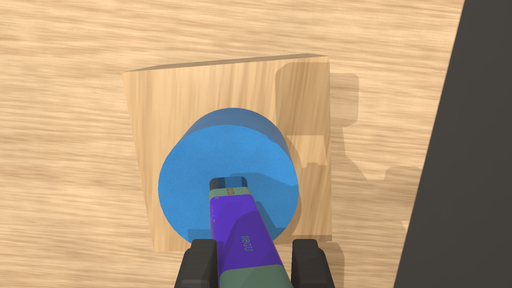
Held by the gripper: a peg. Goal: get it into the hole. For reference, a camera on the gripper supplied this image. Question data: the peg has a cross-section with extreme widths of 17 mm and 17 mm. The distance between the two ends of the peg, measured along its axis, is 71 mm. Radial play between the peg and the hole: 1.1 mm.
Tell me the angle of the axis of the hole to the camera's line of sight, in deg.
25
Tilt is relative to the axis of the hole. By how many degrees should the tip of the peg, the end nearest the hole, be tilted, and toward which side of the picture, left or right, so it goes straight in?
10° to the right
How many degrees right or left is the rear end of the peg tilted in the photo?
10° right.
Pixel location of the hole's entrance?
(229, 194)
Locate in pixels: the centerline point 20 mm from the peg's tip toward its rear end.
(236, 231)
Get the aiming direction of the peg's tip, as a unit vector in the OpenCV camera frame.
[-0.18, -0.24, 0.95]
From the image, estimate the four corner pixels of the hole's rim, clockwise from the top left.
(208, 178), (246, 175), (249, 210), (212, 212)
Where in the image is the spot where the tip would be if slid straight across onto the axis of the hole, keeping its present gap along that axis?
(223, 226)
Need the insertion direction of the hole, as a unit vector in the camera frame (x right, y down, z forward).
[0.01, -0.28, 0.96]
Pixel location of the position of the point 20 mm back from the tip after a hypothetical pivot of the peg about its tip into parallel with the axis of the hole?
(225, 233)
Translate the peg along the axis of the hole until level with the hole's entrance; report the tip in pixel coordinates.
(234, 177)
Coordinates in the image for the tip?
(229, 206)
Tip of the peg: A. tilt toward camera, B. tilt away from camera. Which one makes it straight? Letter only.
A
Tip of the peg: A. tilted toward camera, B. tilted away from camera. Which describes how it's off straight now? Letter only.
B
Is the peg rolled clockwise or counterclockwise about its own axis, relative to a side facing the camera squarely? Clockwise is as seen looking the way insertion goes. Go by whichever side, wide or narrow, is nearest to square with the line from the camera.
Clockwise
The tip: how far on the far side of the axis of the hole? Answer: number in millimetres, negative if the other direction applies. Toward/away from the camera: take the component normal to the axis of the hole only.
-9.6
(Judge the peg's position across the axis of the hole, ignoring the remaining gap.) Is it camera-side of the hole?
Yes.
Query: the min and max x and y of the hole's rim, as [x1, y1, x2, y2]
[208, 175, 249, 212]
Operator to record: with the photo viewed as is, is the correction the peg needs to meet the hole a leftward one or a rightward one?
Leftward
